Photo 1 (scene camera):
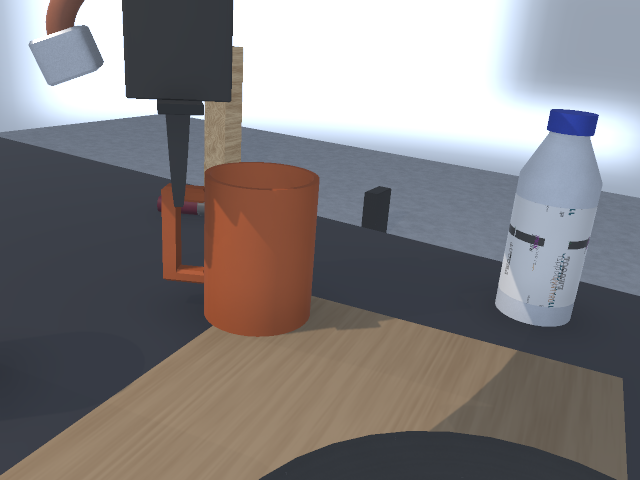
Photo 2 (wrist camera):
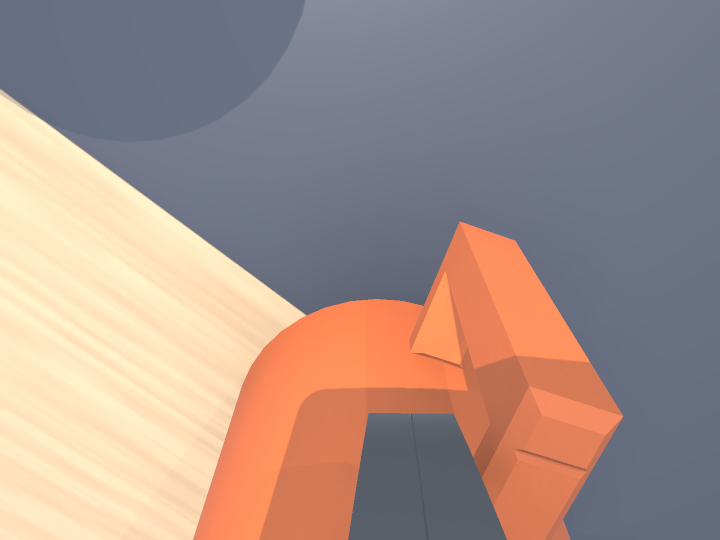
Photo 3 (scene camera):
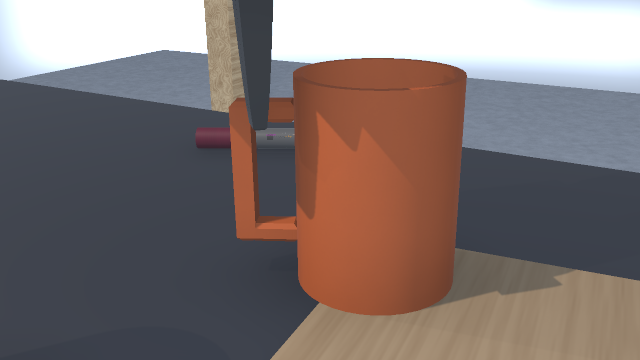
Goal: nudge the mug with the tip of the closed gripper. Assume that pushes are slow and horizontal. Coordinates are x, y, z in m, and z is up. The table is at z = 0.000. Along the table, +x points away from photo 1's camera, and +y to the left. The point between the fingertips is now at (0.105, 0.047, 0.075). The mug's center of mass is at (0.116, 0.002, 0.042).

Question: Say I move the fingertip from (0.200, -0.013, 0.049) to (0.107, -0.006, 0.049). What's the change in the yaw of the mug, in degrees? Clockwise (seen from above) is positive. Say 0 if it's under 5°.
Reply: 22
